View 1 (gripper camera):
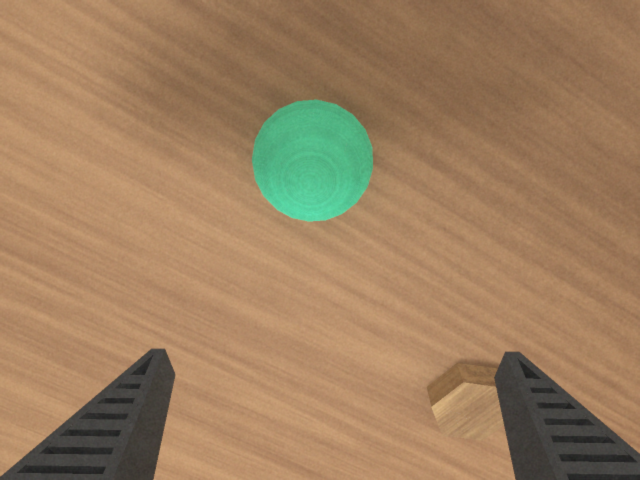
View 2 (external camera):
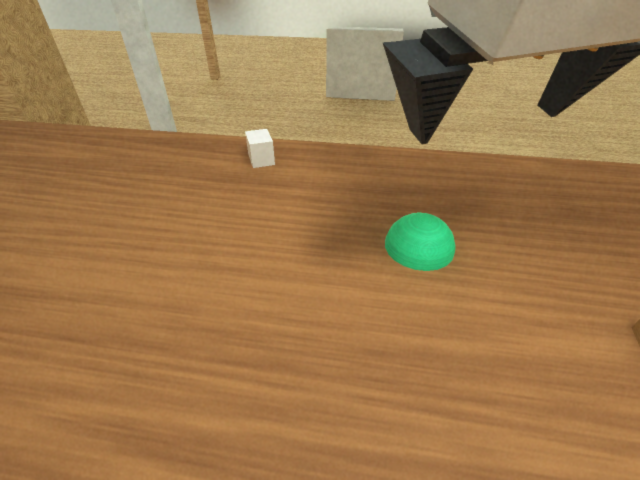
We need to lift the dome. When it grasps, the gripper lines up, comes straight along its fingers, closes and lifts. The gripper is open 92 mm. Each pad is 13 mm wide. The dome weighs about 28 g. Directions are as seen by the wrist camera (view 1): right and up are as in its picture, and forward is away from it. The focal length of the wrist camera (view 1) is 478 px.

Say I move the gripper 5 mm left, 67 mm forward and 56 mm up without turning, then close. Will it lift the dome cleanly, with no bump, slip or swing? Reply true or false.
false
